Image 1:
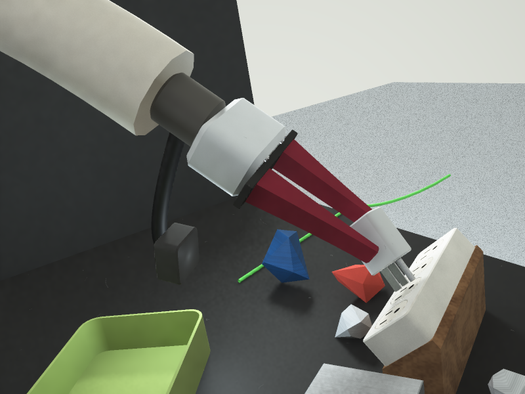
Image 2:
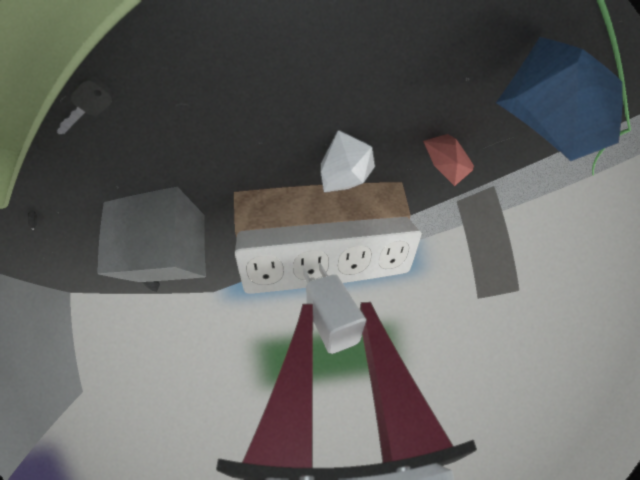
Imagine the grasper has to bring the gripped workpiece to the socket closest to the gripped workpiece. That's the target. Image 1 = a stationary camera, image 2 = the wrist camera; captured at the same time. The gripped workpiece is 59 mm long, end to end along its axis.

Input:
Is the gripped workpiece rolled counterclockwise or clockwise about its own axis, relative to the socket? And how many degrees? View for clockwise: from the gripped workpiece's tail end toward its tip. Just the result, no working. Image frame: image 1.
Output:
1° counterclockwise
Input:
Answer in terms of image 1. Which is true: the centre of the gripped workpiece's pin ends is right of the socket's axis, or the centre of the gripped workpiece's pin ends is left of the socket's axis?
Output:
right
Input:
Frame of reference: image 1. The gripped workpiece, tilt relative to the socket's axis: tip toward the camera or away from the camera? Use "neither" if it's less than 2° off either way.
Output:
toward
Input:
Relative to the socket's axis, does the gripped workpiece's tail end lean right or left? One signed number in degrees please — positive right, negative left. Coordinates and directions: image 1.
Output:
7
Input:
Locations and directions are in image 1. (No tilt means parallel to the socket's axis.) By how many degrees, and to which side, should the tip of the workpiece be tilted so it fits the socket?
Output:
7° to the right
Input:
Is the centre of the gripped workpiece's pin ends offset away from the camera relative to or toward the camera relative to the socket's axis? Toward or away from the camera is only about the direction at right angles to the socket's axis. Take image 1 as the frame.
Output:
toward
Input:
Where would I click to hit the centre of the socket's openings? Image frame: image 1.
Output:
(405, 290)
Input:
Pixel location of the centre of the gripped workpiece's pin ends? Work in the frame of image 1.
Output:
(407, 284)
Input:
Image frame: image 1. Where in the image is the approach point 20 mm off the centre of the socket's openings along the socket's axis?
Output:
(387, 270)
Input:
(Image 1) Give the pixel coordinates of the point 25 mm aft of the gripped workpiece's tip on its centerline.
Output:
(387, 256)
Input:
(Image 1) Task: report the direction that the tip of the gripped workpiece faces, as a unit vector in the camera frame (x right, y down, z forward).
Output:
[0.55, 0.80, -0.23]
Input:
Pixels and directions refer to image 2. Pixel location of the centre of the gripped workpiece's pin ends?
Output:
(311, 273)
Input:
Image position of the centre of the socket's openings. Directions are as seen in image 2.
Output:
(311, 266)
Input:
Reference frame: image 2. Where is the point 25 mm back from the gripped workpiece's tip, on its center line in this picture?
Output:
(325, 298)
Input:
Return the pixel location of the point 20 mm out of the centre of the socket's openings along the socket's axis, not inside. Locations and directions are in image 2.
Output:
(316, 285)
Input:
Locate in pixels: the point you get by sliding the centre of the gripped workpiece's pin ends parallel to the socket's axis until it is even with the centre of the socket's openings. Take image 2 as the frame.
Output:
(311, 270)
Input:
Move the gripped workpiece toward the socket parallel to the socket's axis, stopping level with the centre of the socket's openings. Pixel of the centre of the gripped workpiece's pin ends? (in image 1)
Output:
(410, 287)
